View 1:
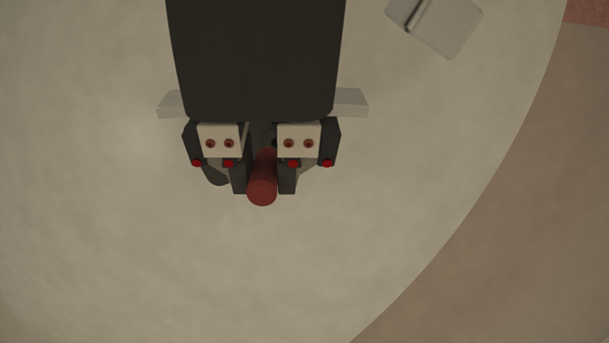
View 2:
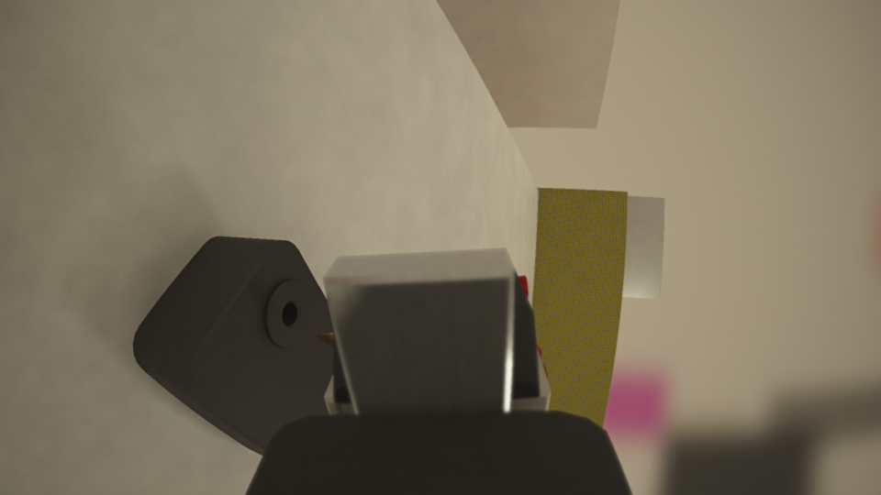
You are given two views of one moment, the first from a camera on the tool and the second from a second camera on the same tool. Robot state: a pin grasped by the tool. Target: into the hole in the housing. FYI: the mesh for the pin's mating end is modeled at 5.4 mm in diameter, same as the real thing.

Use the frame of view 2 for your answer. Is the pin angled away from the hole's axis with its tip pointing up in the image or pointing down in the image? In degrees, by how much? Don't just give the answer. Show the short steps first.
Tip at (317, 336)
10 mm back along its center line: (346, 342)
If it were straight, that would be at (346, 342)
The difference has a component of 0.0 px down in the image
At about 3.57 px/mm, that's 0.0 / 3.57 = 0.0 mm
Its rear end leans asin(0.0 / 10) = 0° that way
=> 0°
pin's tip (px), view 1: (269, 145)
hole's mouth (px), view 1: (276, 143)
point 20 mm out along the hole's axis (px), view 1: (275, 154)
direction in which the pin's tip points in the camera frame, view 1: [-0.06, -0.45, 0.89]
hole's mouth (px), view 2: (291, 314)
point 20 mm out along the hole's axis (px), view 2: (346, 325)
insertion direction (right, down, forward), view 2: [-0.95, -0.06, 0.32]
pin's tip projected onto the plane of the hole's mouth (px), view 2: (290, 329)
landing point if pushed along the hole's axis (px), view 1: (270, 140)

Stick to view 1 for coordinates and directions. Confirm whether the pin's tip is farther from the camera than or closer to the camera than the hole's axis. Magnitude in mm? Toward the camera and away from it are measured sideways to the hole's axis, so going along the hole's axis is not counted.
closer, 1.6 mm

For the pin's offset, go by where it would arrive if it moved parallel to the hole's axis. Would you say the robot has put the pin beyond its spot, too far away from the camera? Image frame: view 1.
No
